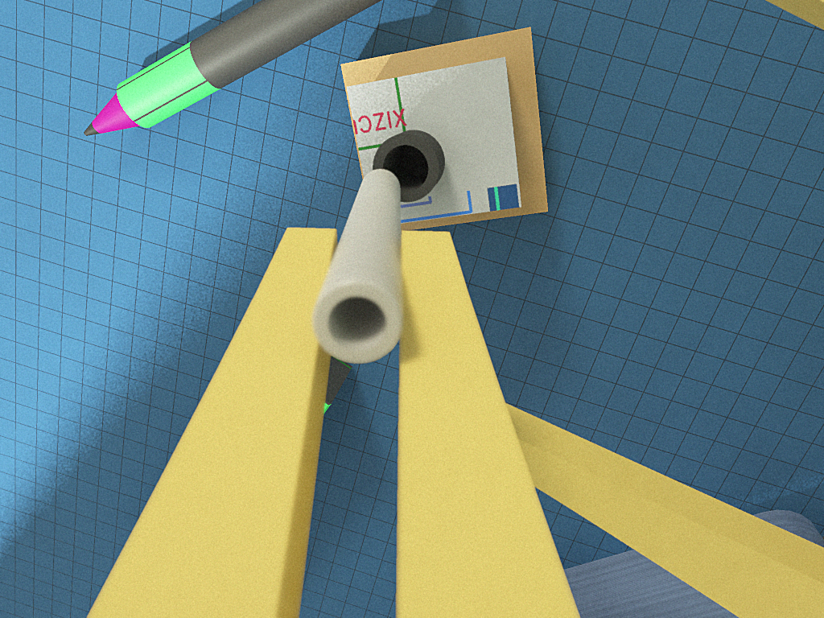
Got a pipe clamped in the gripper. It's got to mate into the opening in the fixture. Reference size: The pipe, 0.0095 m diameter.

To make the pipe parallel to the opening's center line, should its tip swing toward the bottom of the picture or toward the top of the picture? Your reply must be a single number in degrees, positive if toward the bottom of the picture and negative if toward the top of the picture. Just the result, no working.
0.2
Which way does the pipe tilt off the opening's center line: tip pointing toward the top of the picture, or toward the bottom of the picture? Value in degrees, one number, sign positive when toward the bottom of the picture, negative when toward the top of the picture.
-0.2
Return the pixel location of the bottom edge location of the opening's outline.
(405, 191)
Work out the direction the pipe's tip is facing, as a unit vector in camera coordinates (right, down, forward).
[-0.02, -0.35, 0.94]
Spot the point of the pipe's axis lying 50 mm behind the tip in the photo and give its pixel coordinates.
(371, 238)
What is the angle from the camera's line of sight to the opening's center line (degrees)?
11.8°
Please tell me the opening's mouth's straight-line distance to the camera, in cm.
14.9 cm
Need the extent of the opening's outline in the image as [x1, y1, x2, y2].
[382, 144, 428, 191]
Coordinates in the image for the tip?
(380, 189)
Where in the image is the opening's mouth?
(405, 168)
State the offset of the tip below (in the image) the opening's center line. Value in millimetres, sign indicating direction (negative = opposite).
5
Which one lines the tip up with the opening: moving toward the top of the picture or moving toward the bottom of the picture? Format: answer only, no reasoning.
up
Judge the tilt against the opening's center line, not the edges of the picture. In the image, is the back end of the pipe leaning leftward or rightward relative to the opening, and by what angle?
Rightward, 10.0°
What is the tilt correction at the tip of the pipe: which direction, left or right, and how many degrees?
Right, 10.0°
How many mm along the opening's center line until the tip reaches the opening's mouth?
Unclear from nearly end-on: about 0 to 15 mm. A look from the side would settle it.
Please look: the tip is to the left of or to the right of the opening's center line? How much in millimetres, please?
left, 6 mm
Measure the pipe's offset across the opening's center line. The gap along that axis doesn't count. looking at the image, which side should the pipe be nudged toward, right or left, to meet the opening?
right
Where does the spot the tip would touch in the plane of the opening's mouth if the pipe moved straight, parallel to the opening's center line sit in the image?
(383, 186)
